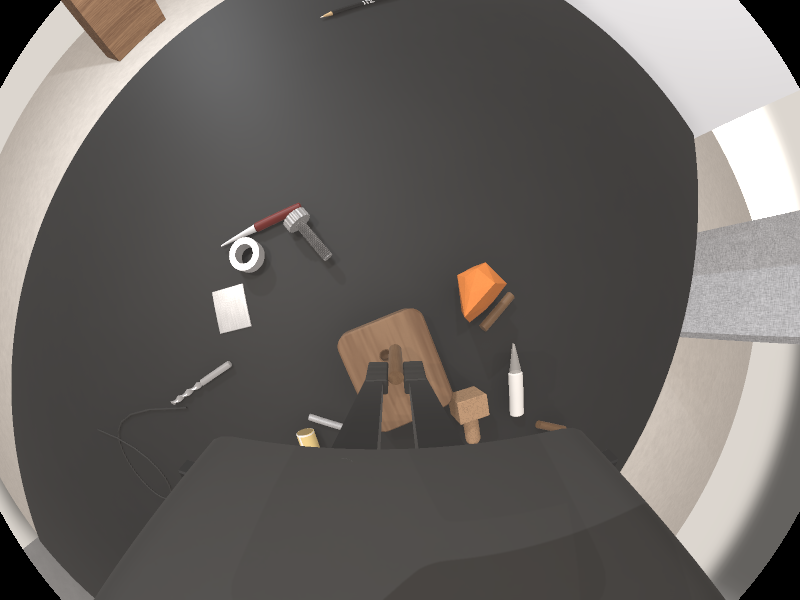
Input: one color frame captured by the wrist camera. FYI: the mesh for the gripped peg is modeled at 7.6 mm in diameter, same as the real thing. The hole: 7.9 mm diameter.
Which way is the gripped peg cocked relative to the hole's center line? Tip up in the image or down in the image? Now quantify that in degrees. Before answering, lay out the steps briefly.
Tip at [395, 350]
30 mm back along its center line: [395, 371]
If it were straight, that would be at [403, 359]
The difference has a component of 12.6 px down in the image
At about 1.98 px/mm, that's 12.6 / 1.98 = 6.4 mm
Its tail end leans asin(6.4 / 30) = 12° that way, so its tip points up in the image
Answer: 12 deg up
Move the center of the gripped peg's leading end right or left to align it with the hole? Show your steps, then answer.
Tip at [395, 350], hole at [386, 356]
Gap along the axis ≈ 18.7 mm
Pushed straight in, it lands at [391, 345]
Its miss has a component of 5.3 px right
Scale that way ≈ 1.51 px/mm
Offset = 5.3 / 1.51 = 3.5 mm
Answer: left
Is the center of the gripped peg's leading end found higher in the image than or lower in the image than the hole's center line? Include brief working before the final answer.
Tip at [395, 350], hole at [386, 356]
Gap along the axis ≈ 18.7 mm
Pushed straight in, it lands at [391, 345]
Its miss has a component of 10.2 px up in the image
Scale that way ≈ 1.49 px/mm
Offset = 10.2 / 1.49 = 6.8 mm
Answer: higher
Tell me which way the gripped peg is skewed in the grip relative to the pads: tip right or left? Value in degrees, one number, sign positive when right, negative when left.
0
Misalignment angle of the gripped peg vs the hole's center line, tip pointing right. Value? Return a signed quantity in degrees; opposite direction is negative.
7
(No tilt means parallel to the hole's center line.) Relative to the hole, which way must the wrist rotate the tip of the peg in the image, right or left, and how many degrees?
Left, 7 degrees
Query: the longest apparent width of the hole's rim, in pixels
12
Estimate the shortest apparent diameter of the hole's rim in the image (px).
12
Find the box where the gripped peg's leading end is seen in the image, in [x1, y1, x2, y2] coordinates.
[388, 344, 401, 355]
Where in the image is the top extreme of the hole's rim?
[386, 350]
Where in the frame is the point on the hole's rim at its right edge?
[392, 355]
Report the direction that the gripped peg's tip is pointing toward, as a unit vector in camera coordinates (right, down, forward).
[-0.02, -0.18, 0.98]
